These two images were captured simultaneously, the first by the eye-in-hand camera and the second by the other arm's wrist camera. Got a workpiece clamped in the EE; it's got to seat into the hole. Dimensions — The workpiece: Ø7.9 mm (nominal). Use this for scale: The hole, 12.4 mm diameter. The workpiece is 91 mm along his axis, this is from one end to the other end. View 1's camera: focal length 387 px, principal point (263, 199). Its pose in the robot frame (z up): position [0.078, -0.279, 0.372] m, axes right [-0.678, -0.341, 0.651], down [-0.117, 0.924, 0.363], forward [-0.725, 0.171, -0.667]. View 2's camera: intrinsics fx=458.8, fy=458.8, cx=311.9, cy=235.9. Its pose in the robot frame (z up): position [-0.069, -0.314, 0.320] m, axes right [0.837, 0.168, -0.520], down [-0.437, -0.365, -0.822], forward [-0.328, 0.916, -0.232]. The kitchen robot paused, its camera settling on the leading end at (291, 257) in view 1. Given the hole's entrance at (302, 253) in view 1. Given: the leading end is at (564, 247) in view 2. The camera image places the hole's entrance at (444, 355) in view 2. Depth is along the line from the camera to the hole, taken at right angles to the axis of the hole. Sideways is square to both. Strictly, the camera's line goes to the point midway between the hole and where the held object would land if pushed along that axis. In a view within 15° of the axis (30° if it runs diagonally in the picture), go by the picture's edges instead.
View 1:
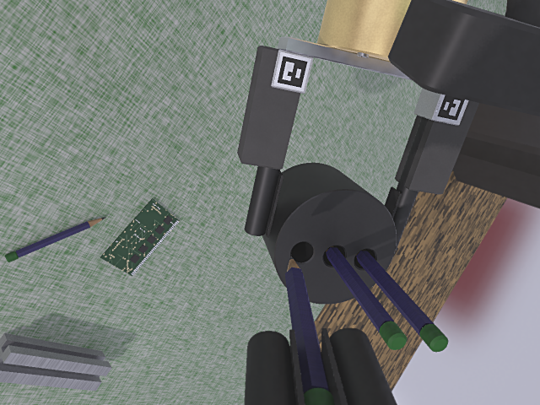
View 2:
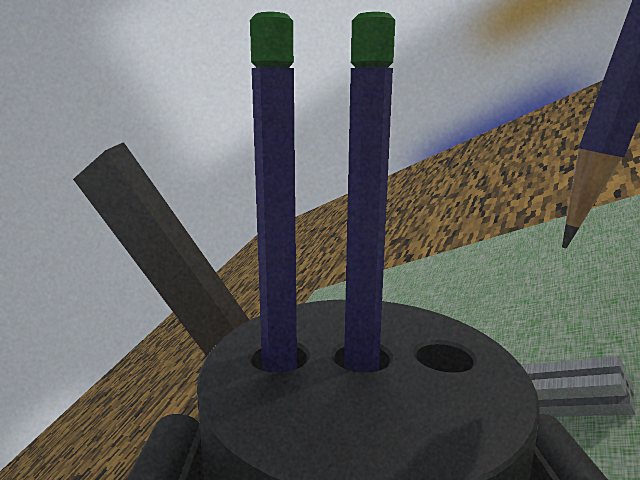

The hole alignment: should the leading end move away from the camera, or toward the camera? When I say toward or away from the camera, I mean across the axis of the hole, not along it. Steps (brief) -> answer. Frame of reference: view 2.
View 2: leading end at (564, 247), hole at (444, 355)
View 1: leading end at (291, 257), hole at (302, 253)
Let g be the gap along the axis, d the offset away from view 2's camera, and s the offset to the right in view 2
s ≈ 19.6 mm
In view 2 it looks 22.4 mm out along the axis: 0.87 g + 0.49 d - 0.05 s = 22.4
In view 1 it looks -5.5 mm across the axis (right is positive): -0.9 d - 0.44 s = -5.5
Solving: g = 28.8 mm, d = -3.5 mm
Answer: Away

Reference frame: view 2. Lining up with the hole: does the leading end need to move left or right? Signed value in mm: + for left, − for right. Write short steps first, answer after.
Leading end at (564, 247), hole at (444, 355)
Gap along the axis ≈ 28.8 mm
Pushed straight in, it lands at (542, 384)
Its miss has a component of 100.4 px right
Scale that way ≈ 5.12 px/mm
Offset = 100.4 / 5.12 = 19.6 mm
Answer: 19.6

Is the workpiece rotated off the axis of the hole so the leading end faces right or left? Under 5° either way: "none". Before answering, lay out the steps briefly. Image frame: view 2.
Leading end at (564, 247)
30 mm back along its center line: (628, 77)
If it were straight, that would be at (592, 74)
The difference has a component of 38.5 px right
At about 7.1 px/mm, that's 38.5 / 7.1 = 5.4 mm
Its back end leans asin(5.4 / 30) = 10° that way, so its leading end points left
Answer: Left
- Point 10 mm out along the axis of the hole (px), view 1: (308, 262)
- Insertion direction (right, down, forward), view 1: [-0.18, -0.34, 0.92]
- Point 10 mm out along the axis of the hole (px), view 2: (448, 314)
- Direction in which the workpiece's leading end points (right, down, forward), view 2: [-0.18, 0.93, 0.31]
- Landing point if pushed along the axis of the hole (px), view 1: (277, 230)
